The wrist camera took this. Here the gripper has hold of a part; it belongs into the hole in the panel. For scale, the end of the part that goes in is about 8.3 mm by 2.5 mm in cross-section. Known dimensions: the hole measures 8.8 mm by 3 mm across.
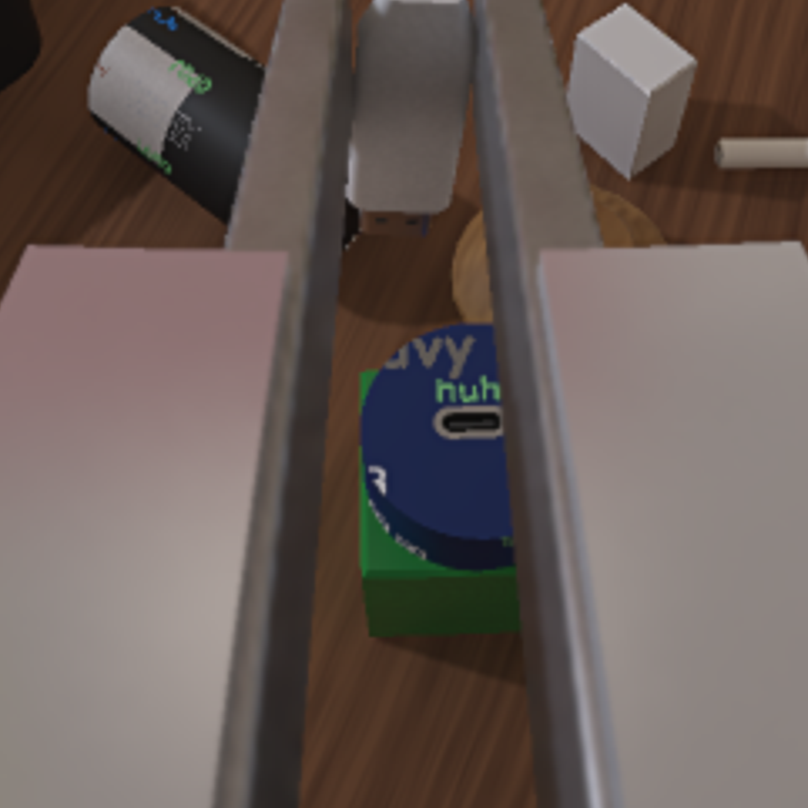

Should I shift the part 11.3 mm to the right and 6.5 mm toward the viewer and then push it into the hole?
No. Tilt the part's rear end 4° to the left, pivoting on its bottom. Then make that move, and slide it straight in.
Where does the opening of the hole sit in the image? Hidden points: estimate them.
[471, 422]
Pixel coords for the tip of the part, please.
[394, 227]
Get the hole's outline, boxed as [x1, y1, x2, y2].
[441, 412, 501, 432]
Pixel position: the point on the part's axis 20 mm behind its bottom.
[407, 125]
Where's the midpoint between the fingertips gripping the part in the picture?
[412, 33]
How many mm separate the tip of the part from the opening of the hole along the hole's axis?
41.9 mm
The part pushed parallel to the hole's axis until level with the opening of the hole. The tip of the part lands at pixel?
[397, 378]
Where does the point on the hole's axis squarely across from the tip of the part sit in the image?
[488, 279]
